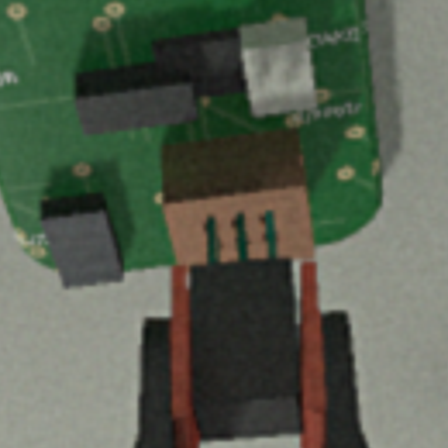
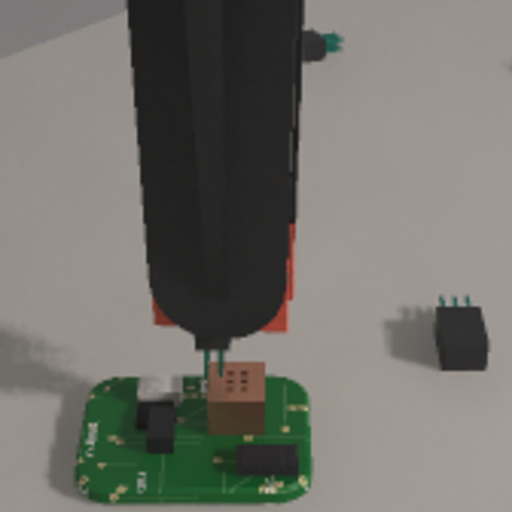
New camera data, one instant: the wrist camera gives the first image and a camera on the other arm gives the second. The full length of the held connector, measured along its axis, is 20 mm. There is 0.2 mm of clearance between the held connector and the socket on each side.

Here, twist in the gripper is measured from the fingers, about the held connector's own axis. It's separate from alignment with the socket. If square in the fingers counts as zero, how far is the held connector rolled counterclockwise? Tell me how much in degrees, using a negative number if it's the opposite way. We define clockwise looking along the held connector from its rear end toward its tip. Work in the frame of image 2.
5
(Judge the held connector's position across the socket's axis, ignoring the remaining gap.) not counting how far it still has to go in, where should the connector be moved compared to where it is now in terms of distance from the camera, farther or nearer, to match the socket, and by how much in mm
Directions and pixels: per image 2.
nearer, 1 mm
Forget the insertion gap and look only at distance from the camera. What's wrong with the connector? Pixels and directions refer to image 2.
Too far from the camera.
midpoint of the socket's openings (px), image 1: (240, 232)
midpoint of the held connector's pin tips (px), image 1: (242, 224)
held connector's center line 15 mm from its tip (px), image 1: (246, 365)
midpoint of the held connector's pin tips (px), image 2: (214, 367)
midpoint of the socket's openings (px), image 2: (236, 380)
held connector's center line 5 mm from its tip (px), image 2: (213, 343)
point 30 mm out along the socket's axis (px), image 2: (234, 225)
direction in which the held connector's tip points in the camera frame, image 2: [0.02, 0.77, 0.63]
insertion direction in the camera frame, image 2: [0.02, 0.80, 0.60]
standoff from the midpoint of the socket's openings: 3 mm
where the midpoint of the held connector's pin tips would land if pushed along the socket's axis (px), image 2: (214, 379)
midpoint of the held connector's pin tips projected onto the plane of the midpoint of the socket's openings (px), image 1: (240, 203)
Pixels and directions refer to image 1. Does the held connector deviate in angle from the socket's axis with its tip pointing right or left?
right
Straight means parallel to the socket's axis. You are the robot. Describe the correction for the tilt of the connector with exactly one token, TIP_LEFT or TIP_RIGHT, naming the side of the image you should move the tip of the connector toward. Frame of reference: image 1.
TIP_LEFT
